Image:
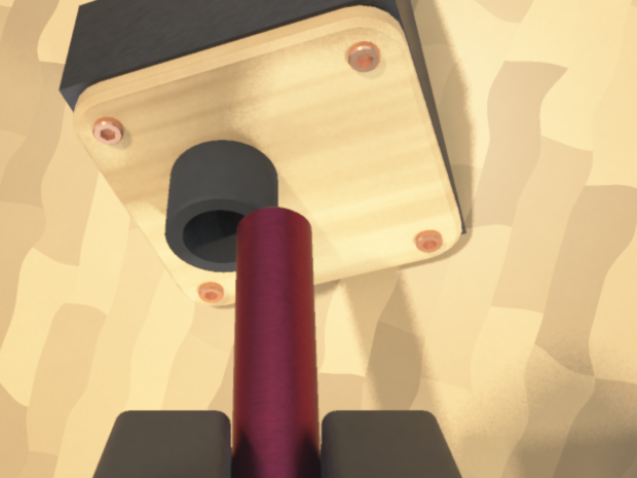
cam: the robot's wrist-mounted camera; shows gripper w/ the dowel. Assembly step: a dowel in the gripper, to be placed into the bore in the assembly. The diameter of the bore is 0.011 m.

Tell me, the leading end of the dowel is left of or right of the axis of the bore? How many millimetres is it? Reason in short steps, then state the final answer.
Leading end at (274, 225), bore at (221, 237)
Gap along the axis ≈ 3.7 mm
Pushed straight in, it lands at (274, 205)
Its miss has a component of 51.9 px right
Scale that way ≈ 7.26 px/mm
Offset = 51.9 / 7.26 = 7.1 mm
Final answer: Right, 7.1 mm

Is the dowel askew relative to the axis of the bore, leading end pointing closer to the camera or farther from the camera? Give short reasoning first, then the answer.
If it were straight, the dowel would be seen about 47° from end-on
It's seen about 52° from end-on
Its tail end leans 52 - 47 = 5° farther from the camera, so its leading end points closer to the camera
Final answer: Closer

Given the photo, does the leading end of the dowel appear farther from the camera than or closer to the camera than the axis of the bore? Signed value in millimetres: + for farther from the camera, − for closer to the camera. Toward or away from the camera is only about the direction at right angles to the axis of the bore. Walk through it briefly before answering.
Leading end at (274, 225), bore at (221, 237)
Gap along the axis ≈ 3.7 mm
Pushed straight in, it lands at (274, 205)
Its miss has a component of 32.7 px closer to the camera
Scale that way ≈ 5.02 px/mm
Offset = 32.7 / 5.02 = 6.5 mm
Final answer: -6.5

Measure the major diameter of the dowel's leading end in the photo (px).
61 px

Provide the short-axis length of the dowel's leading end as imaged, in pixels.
37 px

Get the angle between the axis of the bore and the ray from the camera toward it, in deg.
47°

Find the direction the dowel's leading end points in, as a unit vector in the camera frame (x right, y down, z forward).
[0.00, -0.79, 0.61]

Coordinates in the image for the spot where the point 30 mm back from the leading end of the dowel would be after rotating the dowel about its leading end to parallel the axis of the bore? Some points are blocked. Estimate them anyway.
(275, 421)
